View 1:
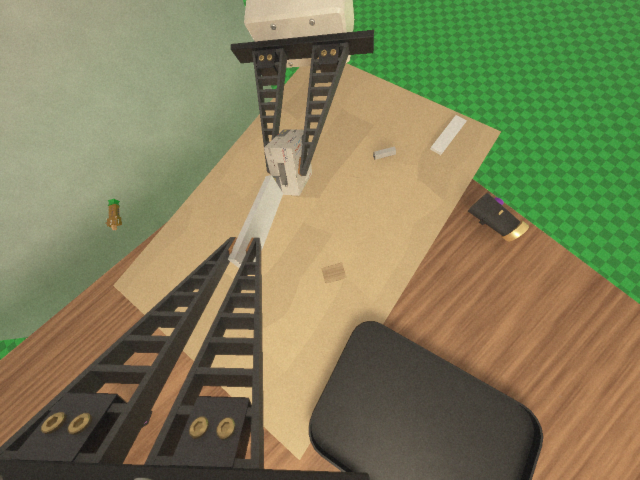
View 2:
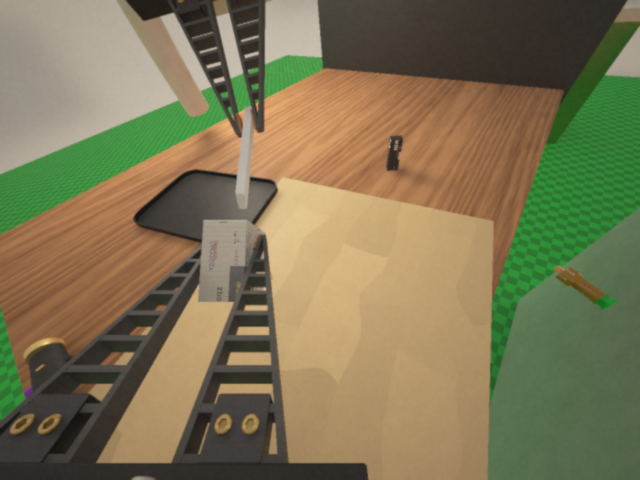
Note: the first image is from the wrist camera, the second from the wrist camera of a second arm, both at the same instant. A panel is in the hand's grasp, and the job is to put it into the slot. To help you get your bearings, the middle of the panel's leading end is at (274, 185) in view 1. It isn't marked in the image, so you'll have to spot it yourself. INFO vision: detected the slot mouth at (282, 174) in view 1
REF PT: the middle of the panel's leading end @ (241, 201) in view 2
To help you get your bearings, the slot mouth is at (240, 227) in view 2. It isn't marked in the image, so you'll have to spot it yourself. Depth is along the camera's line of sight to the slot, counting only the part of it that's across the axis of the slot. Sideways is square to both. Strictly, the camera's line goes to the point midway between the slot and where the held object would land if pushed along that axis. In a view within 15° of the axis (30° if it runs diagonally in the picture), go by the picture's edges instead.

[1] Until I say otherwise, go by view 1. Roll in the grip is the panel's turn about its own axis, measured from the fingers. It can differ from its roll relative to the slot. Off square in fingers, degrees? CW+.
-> -19°
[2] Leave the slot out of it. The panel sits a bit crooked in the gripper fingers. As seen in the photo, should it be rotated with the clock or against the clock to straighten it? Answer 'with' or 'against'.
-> with
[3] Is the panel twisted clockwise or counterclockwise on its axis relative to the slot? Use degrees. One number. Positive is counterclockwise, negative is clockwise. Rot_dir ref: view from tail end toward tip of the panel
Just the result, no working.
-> +12
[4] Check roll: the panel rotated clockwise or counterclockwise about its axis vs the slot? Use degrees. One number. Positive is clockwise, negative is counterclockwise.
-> -12
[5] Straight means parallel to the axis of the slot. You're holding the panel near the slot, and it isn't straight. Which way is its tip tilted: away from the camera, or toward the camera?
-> toward
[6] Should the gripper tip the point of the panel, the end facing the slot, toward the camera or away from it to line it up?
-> Away from it
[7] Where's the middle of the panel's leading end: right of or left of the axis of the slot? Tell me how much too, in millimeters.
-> 0.0 mm
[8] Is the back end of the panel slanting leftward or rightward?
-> It slants rightward.
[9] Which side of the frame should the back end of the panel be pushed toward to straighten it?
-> Left
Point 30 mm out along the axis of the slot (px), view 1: (269, 192)
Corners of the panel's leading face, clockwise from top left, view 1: (266, 176), (271, 175), (283, 193), (277, 194)
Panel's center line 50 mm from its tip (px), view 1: (254, 233)
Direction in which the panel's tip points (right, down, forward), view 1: [0.18, -0.83, 0.53]
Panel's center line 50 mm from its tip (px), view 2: (247, 144)
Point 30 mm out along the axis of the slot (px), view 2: (242, 184)
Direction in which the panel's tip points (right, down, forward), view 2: [0.03, 0.93, -0.35]
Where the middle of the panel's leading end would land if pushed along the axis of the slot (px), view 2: (240, 227)
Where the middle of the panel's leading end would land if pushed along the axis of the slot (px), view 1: (282, 174)
